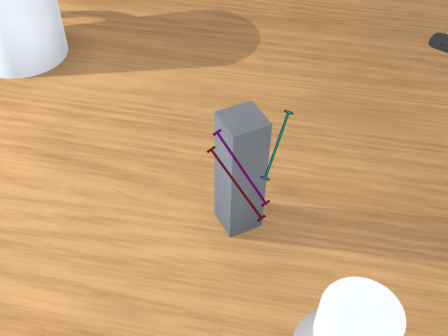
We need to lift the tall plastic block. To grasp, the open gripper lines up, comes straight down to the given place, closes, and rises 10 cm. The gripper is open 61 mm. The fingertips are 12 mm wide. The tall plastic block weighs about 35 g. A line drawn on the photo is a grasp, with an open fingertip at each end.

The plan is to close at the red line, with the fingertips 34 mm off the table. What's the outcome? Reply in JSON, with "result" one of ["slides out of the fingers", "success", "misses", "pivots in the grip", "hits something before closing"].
{"result": "success"}
